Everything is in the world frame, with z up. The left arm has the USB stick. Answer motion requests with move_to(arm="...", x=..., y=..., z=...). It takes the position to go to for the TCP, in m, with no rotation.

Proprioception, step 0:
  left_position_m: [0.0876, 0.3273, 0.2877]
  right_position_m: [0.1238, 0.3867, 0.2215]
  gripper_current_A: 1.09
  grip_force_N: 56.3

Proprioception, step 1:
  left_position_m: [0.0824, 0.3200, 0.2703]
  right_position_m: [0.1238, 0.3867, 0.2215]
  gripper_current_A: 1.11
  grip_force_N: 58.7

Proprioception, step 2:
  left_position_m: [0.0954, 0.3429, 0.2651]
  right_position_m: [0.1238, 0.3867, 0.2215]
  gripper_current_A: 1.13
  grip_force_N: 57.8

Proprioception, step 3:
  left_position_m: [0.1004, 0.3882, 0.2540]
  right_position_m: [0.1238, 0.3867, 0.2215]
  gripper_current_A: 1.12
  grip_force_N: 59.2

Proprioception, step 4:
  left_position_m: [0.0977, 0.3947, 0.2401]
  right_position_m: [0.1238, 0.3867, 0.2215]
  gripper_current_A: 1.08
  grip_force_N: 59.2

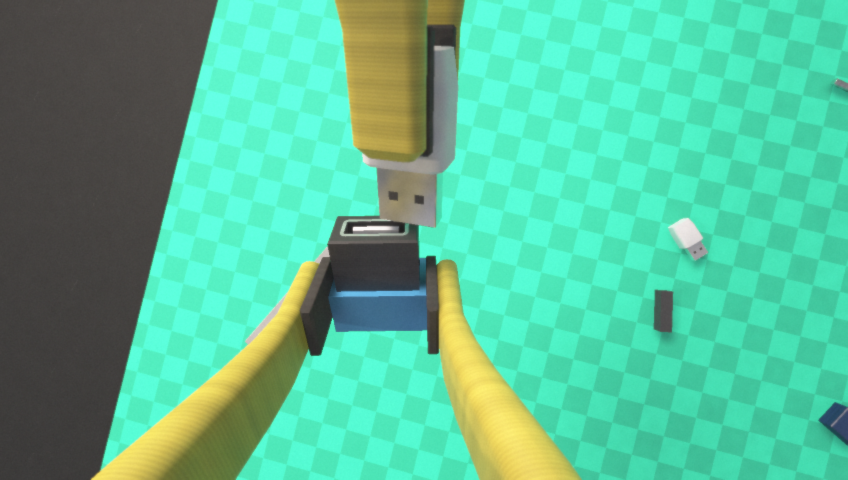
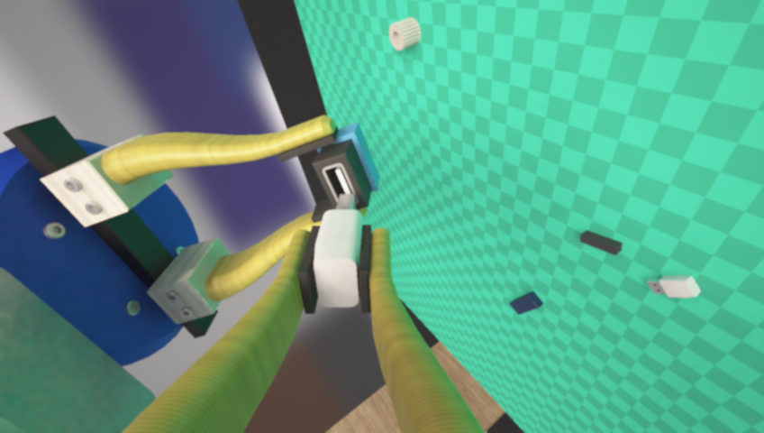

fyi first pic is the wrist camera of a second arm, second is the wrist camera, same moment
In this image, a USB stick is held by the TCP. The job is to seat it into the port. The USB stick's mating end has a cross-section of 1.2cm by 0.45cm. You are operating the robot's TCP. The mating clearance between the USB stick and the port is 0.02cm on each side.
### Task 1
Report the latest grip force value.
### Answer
59.2 N

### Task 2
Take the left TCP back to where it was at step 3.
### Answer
move_to(arm="left", x=0.1004, y=0.3882, z=0.2540)
